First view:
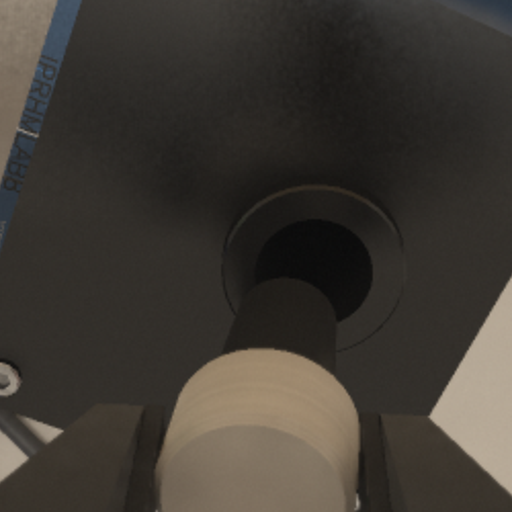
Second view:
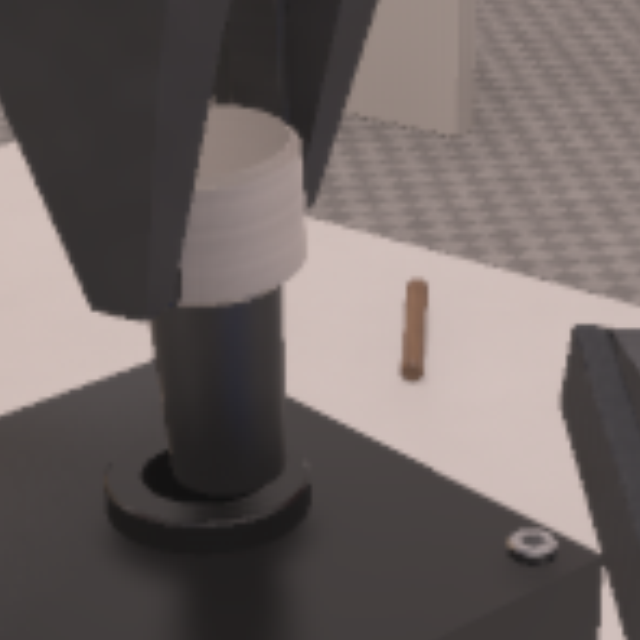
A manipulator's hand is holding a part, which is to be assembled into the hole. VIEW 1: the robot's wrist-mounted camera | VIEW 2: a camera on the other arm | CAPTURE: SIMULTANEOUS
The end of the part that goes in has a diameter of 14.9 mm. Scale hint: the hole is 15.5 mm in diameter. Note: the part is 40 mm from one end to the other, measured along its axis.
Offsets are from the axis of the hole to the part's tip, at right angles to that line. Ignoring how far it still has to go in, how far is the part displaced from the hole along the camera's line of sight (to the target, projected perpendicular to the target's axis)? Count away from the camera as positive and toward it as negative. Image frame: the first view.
+5.0 mm
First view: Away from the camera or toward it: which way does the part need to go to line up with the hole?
toward
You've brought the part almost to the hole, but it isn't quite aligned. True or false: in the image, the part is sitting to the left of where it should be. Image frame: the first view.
True
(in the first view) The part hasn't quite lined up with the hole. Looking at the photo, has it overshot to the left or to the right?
It has overshot to the left.
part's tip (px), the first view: (286, 323)
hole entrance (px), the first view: (313, 275)
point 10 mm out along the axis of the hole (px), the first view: (315, 308)
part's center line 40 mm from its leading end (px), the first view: (252, 503)
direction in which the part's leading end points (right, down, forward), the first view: [0.10, -0.53, 0.84]
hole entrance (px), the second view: (206, 472)
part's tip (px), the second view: (229, 463)
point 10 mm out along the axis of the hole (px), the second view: (203, 396)
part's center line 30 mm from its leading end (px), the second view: (208, 227)
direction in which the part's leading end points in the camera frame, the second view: [0.09, 0.87, 0.48]
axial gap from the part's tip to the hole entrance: 4.1 mm
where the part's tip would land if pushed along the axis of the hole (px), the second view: (230, 494)
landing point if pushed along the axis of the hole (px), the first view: (286, 310)
